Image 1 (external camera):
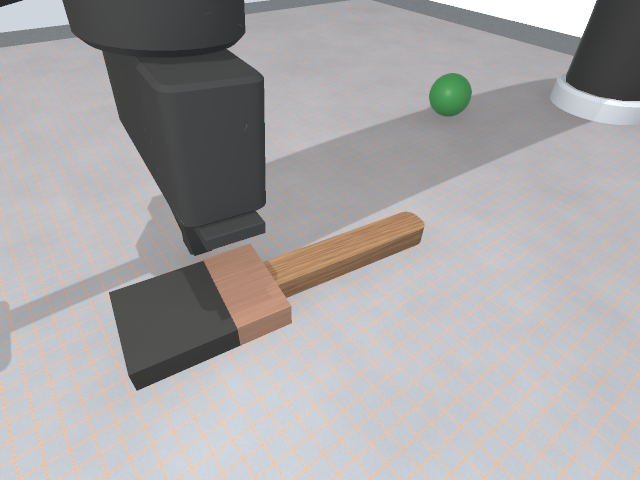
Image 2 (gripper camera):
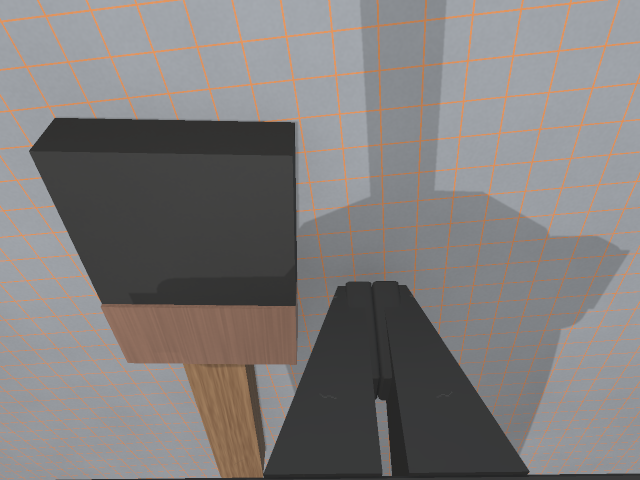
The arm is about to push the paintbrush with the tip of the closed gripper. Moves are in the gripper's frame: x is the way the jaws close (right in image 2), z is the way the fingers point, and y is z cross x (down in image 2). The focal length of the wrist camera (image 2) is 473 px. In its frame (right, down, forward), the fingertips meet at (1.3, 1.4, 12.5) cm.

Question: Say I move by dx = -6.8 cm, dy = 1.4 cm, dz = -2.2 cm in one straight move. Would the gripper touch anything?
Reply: Yes.
